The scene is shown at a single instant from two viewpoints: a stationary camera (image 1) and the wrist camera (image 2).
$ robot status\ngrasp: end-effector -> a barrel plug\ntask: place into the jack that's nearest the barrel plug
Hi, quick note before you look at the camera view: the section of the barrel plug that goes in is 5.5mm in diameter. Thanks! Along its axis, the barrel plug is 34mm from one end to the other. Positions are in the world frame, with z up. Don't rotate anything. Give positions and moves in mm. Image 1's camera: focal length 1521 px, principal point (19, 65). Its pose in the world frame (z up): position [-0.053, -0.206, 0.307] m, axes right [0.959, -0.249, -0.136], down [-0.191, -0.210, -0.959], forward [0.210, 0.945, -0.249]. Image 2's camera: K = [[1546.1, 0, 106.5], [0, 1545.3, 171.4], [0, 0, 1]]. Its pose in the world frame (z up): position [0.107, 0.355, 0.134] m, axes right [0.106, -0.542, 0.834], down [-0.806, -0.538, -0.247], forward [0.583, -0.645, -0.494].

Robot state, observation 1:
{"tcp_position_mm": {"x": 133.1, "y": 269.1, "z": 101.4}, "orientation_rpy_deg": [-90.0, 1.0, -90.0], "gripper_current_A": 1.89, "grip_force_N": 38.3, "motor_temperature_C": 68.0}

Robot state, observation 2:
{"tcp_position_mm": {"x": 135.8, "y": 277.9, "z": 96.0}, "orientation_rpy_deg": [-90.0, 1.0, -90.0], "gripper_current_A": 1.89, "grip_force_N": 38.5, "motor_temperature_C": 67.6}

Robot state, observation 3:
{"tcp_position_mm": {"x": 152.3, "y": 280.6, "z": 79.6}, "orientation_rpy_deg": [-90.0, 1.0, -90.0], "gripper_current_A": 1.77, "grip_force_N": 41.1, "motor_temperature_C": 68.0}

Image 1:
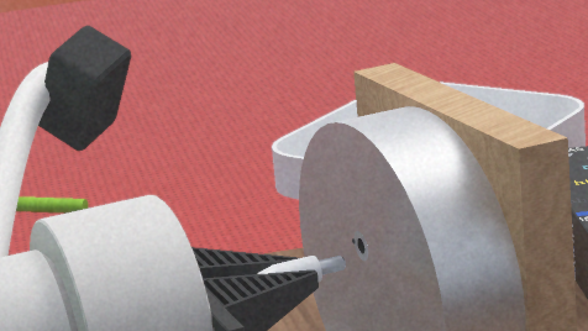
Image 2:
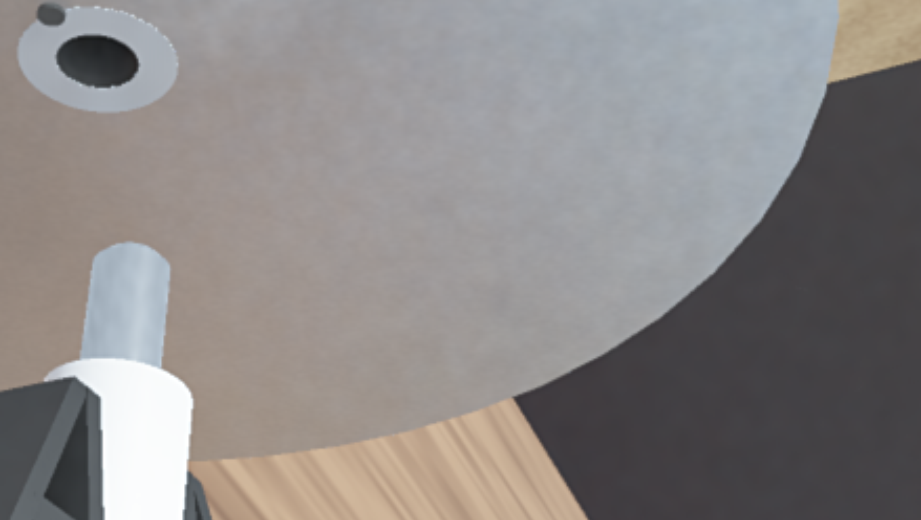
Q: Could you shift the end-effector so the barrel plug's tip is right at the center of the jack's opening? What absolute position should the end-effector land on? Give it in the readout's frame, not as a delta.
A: {"x": 163.8, "y": 288.9, "z": 80.5}
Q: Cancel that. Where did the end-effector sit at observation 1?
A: {"x": 133.1, "y": 269.1, "z": 101.4}
